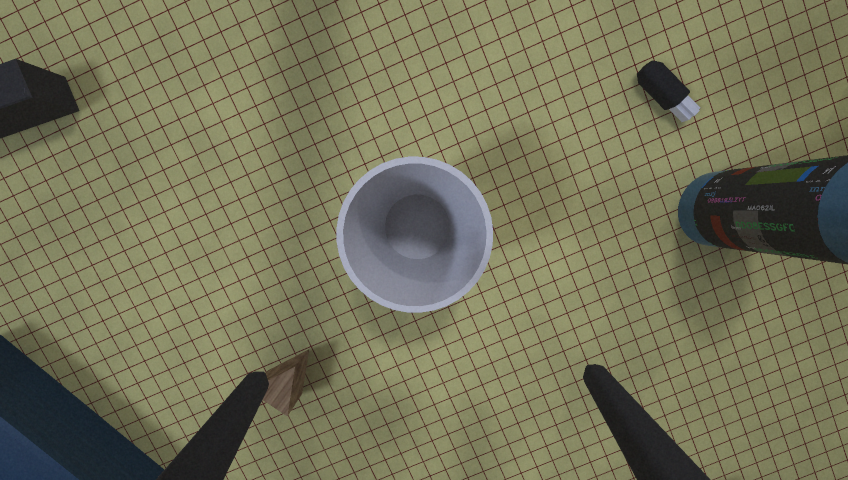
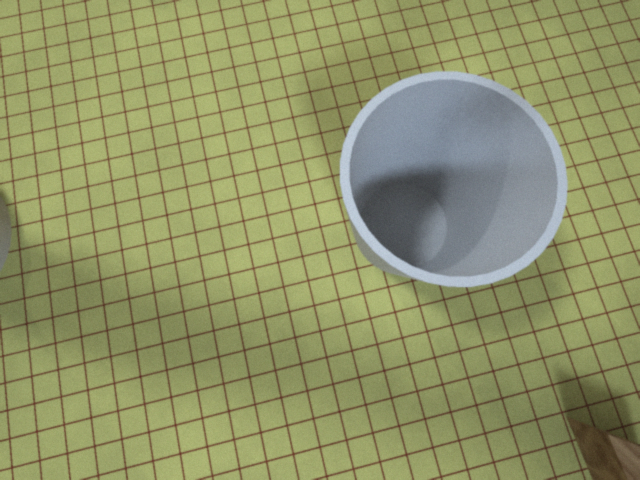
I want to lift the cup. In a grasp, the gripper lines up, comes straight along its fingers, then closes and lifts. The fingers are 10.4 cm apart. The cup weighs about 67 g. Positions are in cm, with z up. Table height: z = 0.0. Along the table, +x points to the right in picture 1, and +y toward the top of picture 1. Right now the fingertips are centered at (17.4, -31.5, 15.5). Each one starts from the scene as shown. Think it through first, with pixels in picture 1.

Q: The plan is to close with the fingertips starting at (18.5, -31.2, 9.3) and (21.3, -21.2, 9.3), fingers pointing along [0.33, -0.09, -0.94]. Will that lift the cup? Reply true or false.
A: Open fingertips: (445, 306) and (503, 106)
Their height above the table: 9.3 cm
Way in: clear.
Between the pads: nothing. They close 0.5 cm short of it.
Answer: false

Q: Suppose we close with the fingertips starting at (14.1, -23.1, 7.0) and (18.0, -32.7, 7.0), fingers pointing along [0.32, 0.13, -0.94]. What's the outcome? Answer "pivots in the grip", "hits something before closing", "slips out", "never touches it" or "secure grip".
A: Open fingertips: (364, 154) and (434, 319)
Their height above the table: 7.0 cm
Way in: clear.
The fingers overlap it by 2.0 cm from their tips.
Width at the pads: 7.6 cm
Once gripped, the pads press on it about 20° from head-on.
Weight: about 67 g
Center of mass: (416, 230)
The pads can hold that.
Answer: secure grip

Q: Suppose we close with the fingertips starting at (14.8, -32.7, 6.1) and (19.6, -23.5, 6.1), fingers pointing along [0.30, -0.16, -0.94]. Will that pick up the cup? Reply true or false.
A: Open fingertips: (381, 315) and (461, 164)
Their height above the table: 6.1 cm
Way in: clear.
The fingers overlap it by 2.9 cm from their tips.
Width at the pads: 8.1 cm
Once gripped, the pads press on it about 10° from head-on.
Weight: about 67 g
Center of mass: (416, 230)
The pads can hold that.
Answer: true

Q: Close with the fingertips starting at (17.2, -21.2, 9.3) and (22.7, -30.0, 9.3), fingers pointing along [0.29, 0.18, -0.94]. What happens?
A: Open fingertips: (418, 107) and (527, 284)
Their height above the table: 9.3 cm
Way in: clear.
Between the pads: nothing. They close 0.5 cm short of it.
Answer: The fingers miss it, and close on air.

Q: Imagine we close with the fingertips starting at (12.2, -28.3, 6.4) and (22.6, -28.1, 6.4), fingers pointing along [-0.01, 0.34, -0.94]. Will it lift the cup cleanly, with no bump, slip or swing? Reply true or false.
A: Open fingertips: (336, 245) and (509, 242)
Their height above the table: 6.4 cm
Way in: clear.
The fingers overlap it by 2.6 cm from their tips.
Width at the pads: 7.7 cm
Once gripped, the pads press on it about 20° from head-on.
Weight: about 67 g
Center of mass: (416, 230)
The pads can hold that.
Answer: true
